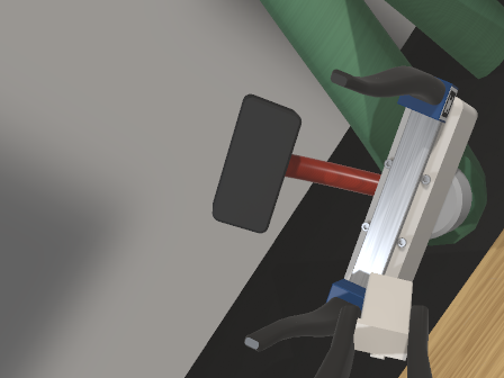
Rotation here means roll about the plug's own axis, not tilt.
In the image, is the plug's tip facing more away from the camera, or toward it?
Away

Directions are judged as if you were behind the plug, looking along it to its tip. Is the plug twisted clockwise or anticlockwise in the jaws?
Clockwise

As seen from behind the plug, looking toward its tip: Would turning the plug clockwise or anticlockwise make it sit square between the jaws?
Anticlockwise

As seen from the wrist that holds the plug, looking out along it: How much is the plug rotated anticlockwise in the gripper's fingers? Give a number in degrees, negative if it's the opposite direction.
-15
